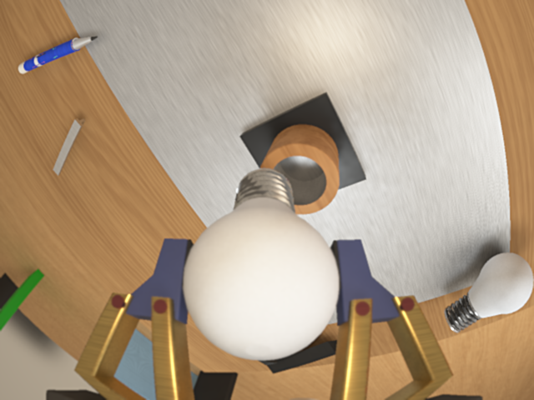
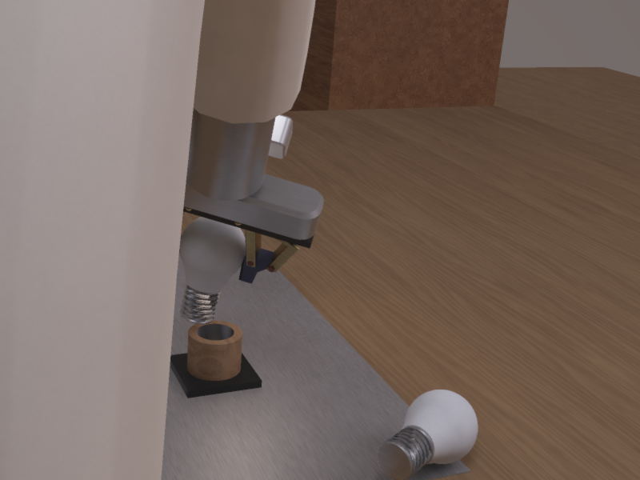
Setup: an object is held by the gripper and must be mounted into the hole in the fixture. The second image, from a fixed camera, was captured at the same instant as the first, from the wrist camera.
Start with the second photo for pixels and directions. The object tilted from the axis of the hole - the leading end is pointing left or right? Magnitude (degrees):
left, 11°
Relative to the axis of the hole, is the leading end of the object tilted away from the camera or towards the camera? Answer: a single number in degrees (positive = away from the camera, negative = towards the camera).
2
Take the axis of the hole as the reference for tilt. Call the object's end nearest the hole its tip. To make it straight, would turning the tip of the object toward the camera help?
Yes
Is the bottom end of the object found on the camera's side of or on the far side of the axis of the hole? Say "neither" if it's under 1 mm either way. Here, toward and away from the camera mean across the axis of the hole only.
far side
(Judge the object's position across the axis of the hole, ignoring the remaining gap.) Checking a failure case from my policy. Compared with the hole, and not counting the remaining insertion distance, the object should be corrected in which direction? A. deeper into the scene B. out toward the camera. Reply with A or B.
B
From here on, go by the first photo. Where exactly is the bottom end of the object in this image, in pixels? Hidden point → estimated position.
(264, 191)
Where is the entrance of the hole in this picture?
(298, 181)
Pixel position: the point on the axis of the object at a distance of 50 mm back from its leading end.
(261, 271)
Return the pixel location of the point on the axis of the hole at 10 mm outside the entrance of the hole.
(296, 192)
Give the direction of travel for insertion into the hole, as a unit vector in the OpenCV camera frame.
[0.18, -0.54, 0.82]
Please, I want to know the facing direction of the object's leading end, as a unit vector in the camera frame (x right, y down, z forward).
[0.00, -0.54, 0.84]
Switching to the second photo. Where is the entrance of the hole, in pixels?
(215, 331)
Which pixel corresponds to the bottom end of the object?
(196, 316)
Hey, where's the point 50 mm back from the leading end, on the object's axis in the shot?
(211, 254)
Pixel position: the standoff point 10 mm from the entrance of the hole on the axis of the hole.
(215, 319)
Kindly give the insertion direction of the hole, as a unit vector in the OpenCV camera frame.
[-0.07, 0.94, 0.35]
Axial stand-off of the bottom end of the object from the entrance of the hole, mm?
11.1 mm
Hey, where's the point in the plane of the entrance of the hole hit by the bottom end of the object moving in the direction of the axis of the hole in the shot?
(196, 330)
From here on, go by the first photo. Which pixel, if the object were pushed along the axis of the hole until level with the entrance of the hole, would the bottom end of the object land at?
(269, 180)
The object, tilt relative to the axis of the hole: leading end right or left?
left
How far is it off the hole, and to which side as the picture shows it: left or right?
13.7 mm to the left
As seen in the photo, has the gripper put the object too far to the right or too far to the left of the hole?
It has put it too far to the left.
